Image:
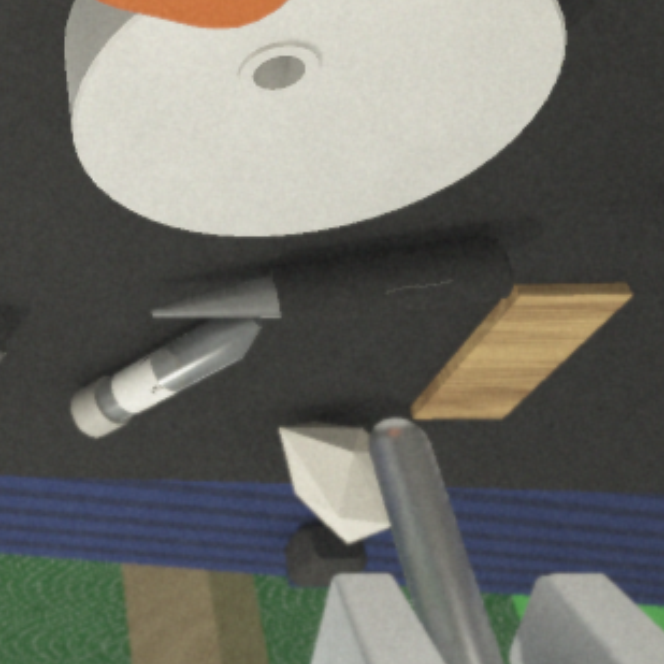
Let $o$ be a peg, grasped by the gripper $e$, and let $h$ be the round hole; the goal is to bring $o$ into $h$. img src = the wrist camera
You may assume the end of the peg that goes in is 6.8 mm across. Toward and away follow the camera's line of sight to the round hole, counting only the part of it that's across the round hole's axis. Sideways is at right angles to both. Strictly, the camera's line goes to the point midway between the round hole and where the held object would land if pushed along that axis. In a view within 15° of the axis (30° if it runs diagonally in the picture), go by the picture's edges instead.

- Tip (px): (390,420)
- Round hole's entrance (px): (279,73)
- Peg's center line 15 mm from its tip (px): (432,553)
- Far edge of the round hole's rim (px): (283,88)
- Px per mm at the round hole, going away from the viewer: 3.9
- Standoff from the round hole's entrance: 58.3 mm

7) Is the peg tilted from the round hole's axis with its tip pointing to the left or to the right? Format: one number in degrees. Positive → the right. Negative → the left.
0

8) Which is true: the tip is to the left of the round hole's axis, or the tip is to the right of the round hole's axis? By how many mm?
1.1 mm right

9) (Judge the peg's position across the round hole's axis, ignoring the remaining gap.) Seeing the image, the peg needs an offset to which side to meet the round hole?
The left

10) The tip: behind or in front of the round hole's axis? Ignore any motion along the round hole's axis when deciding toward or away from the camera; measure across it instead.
In front
